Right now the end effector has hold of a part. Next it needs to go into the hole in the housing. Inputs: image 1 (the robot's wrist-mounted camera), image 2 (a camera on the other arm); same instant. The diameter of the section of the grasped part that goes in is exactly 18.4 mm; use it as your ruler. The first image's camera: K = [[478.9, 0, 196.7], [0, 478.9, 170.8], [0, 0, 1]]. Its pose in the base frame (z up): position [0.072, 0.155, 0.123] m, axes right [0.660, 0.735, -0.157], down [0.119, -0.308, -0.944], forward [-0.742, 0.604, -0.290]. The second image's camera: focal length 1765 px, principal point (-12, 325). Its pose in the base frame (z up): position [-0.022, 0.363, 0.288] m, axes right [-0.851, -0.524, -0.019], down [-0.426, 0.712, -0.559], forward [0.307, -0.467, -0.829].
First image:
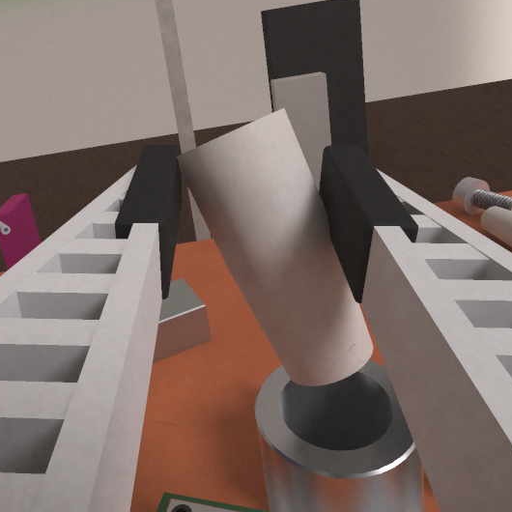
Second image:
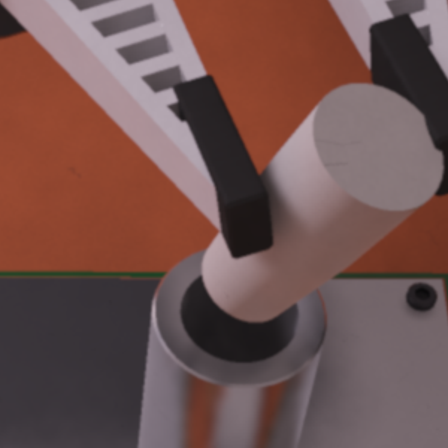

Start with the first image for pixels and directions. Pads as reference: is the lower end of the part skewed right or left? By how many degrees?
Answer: Right, 25 degrees

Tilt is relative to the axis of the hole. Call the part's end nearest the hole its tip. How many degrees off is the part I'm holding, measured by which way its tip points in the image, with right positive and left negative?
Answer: 18°

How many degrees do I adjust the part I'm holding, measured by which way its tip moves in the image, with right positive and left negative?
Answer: -18°

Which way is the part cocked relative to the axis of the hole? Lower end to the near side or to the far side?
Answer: Near side

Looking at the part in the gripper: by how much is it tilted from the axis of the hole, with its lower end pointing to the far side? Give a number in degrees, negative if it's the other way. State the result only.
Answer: -10

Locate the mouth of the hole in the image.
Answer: (334, 403)

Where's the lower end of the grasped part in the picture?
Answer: (329, 357)

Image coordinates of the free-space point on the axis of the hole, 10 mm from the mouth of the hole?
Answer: (329, 355)

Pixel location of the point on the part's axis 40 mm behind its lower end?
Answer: (230, 138)

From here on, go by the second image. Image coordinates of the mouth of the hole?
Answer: (239, 313)

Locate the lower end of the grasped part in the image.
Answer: (246, 278)

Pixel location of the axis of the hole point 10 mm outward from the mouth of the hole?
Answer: (246, 276)

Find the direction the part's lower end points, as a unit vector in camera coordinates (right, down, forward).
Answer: [-0.30, 0.41, 0.86]

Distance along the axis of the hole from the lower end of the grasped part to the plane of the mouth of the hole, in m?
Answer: 0.0095 m

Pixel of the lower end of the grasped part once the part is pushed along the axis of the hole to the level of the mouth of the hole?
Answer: (240, 313)

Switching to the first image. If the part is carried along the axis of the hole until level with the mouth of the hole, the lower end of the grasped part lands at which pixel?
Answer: (333, 403)

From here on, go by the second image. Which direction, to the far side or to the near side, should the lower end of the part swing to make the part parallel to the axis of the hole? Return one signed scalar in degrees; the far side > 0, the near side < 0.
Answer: -4

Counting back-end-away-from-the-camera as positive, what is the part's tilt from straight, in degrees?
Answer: -4 degrees
